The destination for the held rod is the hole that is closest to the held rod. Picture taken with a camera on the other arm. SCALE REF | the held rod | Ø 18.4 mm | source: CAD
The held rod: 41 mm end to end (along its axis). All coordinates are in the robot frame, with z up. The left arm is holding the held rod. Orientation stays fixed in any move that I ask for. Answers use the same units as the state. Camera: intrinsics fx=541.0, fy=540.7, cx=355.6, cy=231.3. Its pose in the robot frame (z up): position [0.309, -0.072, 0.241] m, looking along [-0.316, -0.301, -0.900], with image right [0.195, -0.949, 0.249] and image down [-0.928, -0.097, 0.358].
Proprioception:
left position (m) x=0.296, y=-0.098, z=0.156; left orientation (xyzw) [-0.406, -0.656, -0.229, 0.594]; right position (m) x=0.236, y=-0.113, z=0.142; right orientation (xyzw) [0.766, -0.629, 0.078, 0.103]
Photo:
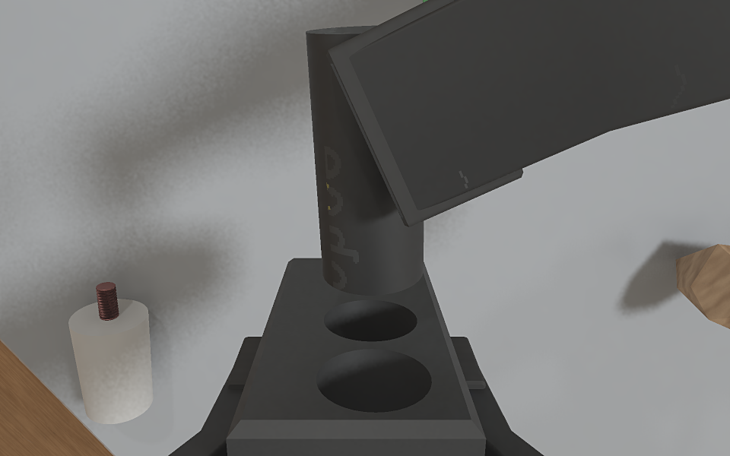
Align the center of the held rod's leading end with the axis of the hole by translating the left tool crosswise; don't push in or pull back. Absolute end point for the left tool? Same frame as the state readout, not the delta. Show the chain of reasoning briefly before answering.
Now at x=0.296, y=-0.098, z=0.156
Move by x=0.000, y=-0.002, z=-0.006
x: 0.296 + 0.000 = 0.296
y: -0.098 - 0.002 = -0.100
z: 0.156 - 0.006 = 0.150
Answer: x=0.296, y=-0.100, z=0.150
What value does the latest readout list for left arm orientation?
[-0.406, -0.656, -0.229, 0.594]
